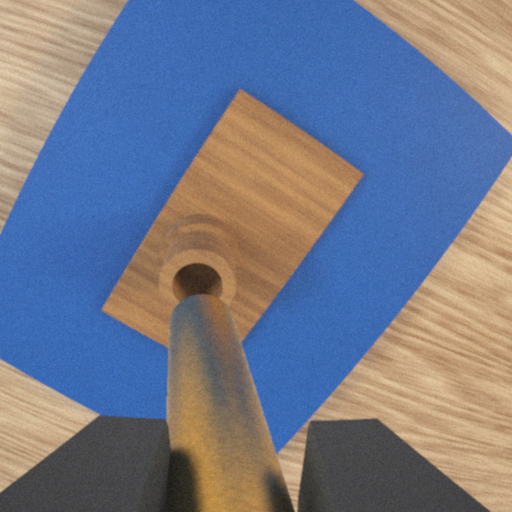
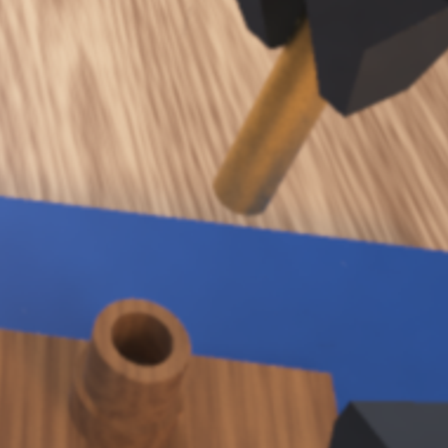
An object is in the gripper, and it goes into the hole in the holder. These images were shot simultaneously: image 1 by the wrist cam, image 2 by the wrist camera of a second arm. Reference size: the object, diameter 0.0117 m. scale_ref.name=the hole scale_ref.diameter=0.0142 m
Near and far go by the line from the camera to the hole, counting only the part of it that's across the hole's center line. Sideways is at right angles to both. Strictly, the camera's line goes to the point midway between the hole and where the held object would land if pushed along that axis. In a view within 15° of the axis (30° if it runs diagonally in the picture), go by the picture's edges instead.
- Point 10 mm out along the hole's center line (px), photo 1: (196, 301)
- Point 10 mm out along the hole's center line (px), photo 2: (149, 313)
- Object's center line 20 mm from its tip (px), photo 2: (275, 130)
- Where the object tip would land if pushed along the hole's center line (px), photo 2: (196, 327)

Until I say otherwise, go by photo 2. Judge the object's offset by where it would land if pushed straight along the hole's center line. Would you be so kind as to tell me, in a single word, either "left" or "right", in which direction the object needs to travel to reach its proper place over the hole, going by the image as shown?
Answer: left

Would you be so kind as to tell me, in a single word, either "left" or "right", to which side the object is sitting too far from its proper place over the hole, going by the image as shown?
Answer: right

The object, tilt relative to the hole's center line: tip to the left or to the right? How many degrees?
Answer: 7° left
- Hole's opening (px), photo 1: (197, 286)
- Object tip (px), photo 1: (201, 325)

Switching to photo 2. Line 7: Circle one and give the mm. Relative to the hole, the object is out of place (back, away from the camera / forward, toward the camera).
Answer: Back, away from the camera, 8.5 mm

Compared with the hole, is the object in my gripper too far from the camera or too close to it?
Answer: It's too far from the camera.
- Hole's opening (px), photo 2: (142, 338)
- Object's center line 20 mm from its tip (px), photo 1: (208, 376)
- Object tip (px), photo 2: (240, 193)
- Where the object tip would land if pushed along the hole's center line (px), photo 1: (205, 241)

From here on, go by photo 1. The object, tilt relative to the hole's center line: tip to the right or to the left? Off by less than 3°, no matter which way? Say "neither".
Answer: Left
